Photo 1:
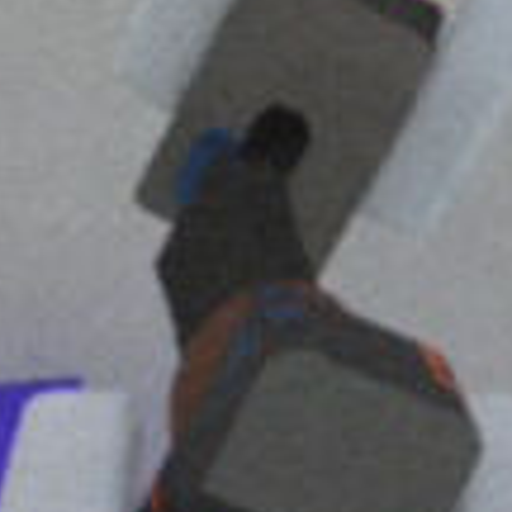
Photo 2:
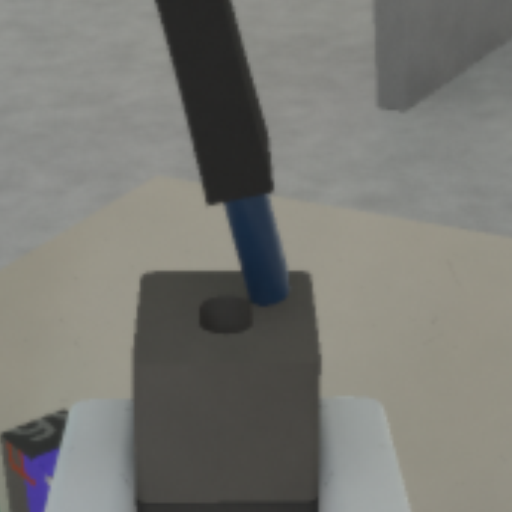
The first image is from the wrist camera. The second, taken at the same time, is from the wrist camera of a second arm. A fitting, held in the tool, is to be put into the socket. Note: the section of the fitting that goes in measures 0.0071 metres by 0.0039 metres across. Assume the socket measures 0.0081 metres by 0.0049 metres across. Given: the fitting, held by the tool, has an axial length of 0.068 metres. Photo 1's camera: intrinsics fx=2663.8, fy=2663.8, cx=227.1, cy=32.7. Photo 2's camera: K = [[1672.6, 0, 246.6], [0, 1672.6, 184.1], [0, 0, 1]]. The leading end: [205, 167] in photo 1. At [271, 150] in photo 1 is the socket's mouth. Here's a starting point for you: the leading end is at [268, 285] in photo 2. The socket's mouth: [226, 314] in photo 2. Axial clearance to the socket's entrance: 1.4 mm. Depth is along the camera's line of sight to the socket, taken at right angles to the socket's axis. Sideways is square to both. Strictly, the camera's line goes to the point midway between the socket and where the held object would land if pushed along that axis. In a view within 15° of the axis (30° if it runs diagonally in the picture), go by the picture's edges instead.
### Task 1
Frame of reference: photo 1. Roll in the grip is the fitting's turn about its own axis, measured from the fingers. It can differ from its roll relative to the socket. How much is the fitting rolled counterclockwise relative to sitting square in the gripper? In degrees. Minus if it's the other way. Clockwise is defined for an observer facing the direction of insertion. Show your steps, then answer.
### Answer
Across its leading end, its midline runs from [183, 157] to [227, 177]
Square in the fingers, that would run from [180, 168] to [230, 167]
So it's rolled about 26° clockwise
Answer: -26

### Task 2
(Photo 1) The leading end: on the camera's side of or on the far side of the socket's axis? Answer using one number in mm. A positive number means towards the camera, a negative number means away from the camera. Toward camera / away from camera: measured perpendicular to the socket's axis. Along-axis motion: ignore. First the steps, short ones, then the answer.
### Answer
Photo 1: leading end at [205, 167], socket at [271, 150]
Photo 2: leading end at [268, 285], socket at [226, 314]
Let g be the gap along the axis, d the offset away from photo 1's camera, and s the offset to the right in photo 1
s ≈ -4.1 mm
In photo 1 it looks 3.5 mm out along the axis: 0.37 g + 0.93 d + 0.02 s = 3.5
In photo 2 it looks 2.7 mm out along the axis: 0.9 g + 0.43 d - 0.01 s = 2.7
Solving: g = 1.4 mm, d = 3.3 mm
Answer: -3.3

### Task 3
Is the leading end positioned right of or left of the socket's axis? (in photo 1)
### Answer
Left

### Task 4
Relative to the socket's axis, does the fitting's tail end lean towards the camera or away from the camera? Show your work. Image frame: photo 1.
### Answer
Leading end at [205, 167]
50 mm back along its center line: [272, 413]
If it were straight, that would be at [56, 441]
The difference has a component of 109.5 px towards the camera
At about 14.33 px/mm, that's 109.5 / 14.33 = 7.6 mm
Its tail end leans asin(7.6 / 50) = 9° that way, so its leading end points away from the camera
Answer: Towards

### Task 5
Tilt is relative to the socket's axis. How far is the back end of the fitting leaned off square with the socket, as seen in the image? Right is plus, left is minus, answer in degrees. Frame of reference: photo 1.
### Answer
13°
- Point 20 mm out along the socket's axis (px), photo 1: [227, 242]
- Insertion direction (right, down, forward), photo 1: [0.18, -0.29, 0.94]
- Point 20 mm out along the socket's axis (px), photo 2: [225, 109]
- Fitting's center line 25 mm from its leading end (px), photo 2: [207, 51]
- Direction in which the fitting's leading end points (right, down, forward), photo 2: [0.22, 0.84, 0.50]
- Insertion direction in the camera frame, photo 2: [0.00, 0.93, 0.36]
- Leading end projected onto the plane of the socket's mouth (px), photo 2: [268, 298]
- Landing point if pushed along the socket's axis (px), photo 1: [208, 161]
